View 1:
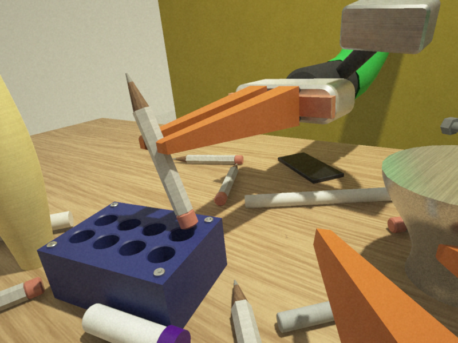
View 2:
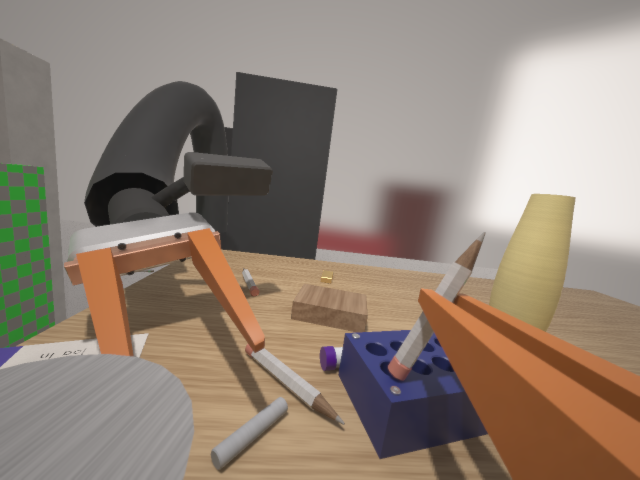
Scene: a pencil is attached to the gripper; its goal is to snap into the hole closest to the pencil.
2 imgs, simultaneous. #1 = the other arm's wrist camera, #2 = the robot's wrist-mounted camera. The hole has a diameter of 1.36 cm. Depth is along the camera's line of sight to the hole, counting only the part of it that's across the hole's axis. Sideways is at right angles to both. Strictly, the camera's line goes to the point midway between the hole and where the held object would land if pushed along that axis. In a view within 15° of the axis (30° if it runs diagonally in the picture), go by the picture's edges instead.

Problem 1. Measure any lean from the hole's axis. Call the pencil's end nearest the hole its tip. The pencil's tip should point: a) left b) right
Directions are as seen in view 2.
b

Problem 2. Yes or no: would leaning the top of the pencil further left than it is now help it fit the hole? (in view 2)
yes

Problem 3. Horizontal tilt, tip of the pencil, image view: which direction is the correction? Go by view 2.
Right

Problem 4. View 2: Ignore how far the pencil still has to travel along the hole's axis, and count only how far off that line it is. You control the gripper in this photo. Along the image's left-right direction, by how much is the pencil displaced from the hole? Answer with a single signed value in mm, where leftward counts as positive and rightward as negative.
-2.1 mm

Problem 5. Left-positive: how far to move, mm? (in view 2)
2.1 mm

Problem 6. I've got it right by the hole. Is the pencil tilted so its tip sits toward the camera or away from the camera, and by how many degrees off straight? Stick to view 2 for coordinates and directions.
Tip toward the camera, 10°

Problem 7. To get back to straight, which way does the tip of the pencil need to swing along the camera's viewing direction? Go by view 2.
Away from the camera

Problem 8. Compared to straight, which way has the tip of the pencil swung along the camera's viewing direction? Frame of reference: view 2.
Toward the camera

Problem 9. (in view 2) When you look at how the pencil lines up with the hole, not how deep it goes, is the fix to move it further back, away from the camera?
Yes

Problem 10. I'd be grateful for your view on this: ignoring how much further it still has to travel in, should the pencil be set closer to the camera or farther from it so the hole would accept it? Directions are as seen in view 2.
farther

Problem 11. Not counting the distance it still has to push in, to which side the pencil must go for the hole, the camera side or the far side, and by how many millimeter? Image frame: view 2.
To the far side, 6.0 mm.
